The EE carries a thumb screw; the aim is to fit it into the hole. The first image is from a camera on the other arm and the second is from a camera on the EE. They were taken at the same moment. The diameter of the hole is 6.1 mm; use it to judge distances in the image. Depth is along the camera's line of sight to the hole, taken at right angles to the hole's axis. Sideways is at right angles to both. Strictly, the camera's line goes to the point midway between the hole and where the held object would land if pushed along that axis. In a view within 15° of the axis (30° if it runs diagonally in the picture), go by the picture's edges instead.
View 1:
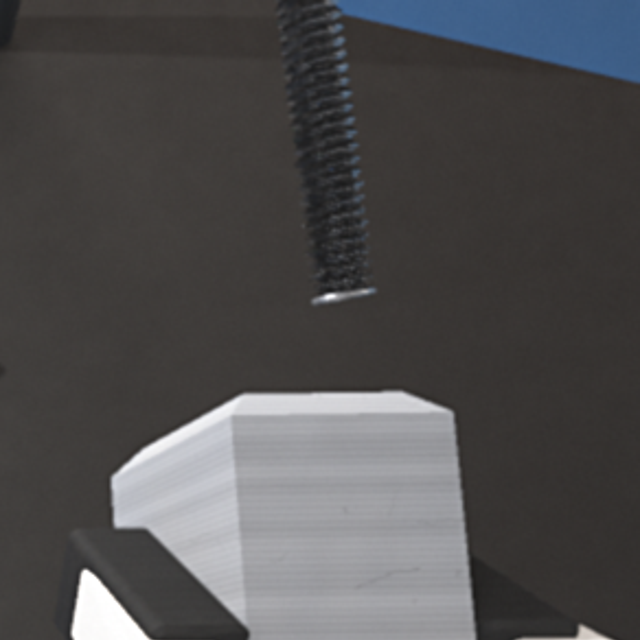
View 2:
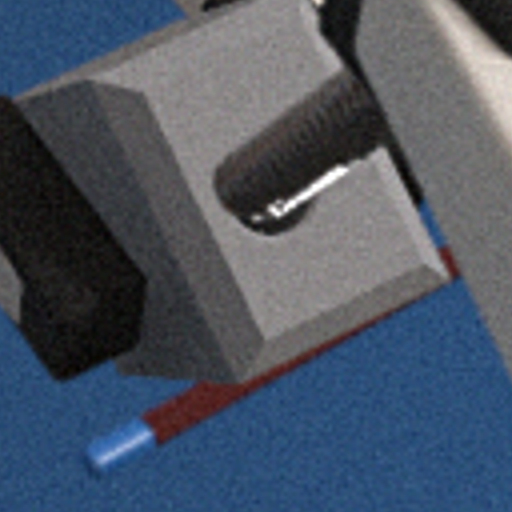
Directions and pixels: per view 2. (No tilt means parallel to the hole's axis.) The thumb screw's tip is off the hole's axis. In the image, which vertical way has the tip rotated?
Down
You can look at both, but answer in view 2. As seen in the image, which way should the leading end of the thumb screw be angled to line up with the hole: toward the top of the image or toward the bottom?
top
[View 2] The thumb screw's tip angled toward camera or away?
toward
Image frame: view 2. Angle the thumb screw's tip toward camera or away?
away
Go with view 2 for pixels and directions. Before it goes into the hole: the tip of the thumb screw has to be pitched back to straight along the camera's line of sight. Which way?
Away from the lens
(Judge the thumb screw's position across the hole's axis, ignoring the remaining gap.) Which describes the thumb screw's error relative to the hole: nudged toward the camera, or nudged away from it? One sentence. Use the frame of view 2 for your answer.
It's nudged toward the camera.
